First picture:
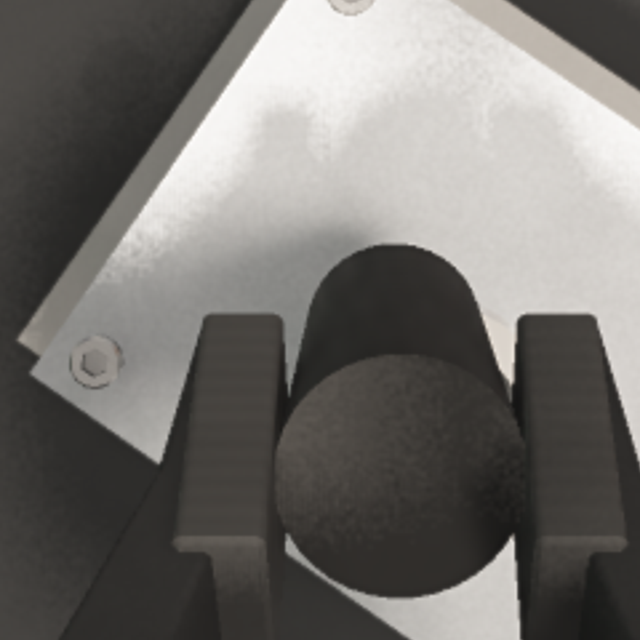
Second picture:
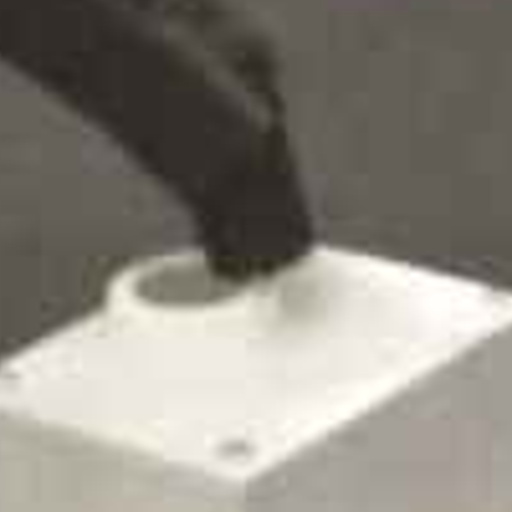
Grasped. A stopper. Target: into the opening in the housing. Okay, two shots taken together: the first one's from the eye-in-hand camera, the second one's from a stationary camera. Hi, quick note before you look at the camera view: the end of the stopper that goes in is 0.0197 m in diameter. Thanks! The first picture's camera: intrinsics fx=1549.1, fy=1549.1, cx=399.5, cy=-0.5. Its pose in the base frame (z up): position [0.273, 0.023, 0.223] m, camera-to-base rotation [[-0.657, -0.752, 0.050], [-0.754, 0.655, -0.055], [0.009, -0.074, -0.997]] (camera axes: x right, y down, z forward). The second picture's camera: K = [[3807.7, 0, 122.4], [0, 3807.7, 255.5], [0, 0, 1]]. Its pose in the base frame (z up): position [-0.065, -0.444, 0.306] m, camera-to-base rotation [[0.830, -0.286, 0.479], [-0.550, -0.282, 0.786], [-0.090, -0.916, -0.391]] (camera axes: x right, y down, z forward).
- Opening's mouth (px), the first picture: (432, 434)

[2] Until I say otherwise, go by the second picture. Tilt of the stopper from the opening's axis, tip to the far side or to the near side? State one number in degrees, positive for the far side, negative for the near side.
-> -1
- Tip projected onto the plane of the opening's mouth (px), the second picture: (264, 273)
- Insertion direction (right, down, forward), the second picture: [0.09, 0.92, 0.39]

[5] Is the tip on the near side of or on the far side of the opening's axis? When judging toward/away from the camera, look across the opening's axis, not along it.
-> Far side
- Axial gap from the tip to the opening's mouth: 3 mm
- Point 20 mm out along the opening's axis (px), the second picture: (182, 173)
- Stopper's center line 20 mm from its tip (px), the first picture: (397, 398)
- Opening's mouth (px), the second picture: (192, 285)
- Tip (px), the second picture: (263, 256)
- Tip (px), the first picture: (394, 328)

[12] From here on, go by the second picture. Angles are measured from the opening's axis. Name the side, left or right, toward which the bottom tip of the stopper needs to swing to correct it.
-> left

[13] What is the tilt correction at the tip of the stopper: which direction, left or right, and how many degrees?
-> Left, 11°
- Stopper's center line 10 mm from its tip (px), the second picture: (247, 202)
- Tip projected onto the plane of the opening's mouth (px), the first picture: (393, 324)
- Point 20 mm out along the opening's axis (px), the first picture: (438, 477)
